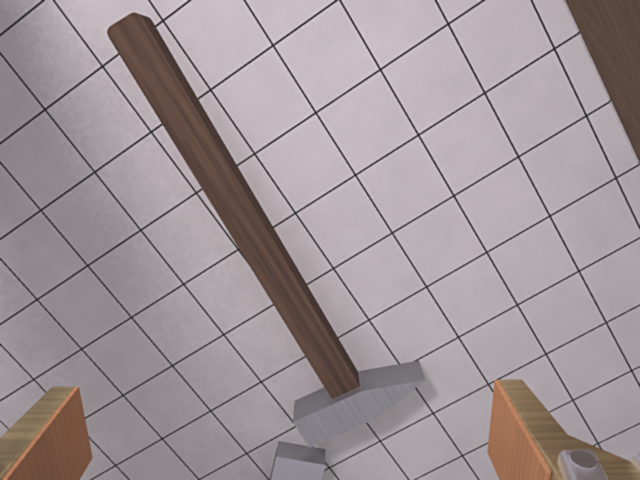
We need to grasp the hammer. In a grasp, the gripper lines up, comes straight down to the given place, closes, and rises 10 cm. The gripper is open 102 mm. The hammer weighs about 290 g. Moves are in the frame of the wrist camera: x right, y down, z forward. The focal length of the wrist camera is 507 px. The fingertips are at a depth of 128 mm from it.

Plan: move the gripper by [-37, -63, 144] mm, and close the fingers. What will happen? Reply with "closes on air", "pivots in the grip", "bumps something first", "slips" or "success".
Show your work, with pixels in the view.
Open fingertips: [141, 208] and [331, 205]
Their height above the table: 22 mm
Way in: clear.
Between the pads: nothing. They close 5 mm short of it.
Answer: closes on air

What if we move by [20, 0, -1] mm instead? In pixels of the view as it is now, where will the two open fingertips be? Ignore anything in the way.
[163, 423] and [569, 417]

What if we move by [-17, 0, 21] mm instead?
[62, 396] and [408, 391]
